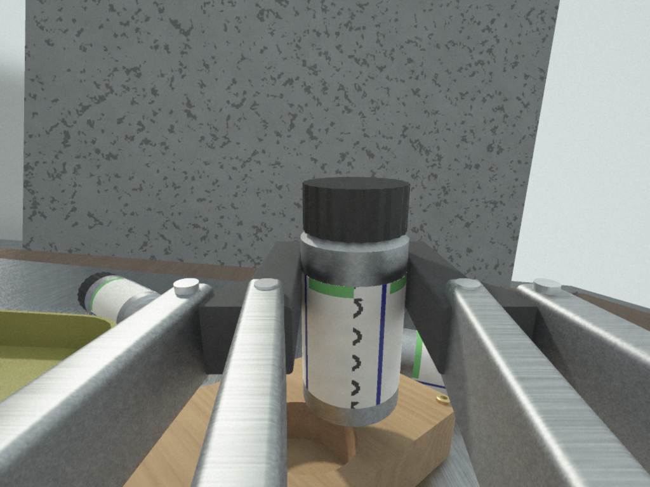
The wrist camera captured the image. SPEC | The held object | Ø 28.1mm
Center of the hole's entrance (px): [302, 432]
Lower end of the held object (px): [349, 396]
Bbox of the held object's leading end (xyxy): [310, 372, 390, 426]
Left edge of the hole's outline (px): [247, 424]
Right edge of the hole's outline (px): [357, 441]
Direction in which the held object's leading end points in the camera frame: [0.00, 0.96, 0.29]
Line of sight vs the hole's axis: 56 degrees
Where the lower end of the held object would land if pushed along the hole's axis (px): [346, 428]
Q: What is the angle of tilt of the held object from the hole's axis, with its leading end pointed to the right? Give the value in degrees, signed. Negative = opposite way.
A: 5
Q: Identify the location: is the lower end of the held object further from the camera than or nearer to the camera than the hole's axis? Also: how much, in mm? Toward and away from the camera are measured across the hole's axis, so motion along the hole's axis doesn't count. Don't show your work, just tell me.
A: 5.4 mm further
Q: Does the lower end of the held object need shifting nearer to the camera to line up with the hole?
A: Yes
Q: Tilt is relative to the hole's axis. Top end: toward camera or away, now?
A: toward
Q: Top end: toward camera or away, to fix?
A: away
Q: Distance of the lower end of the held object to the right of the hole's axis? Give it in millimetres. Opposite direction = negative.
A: 12.8
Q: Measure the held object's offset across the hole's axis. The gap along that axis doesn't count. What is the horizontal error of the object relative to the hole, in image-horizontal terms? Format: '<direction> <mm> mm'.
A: right 12.8 mm
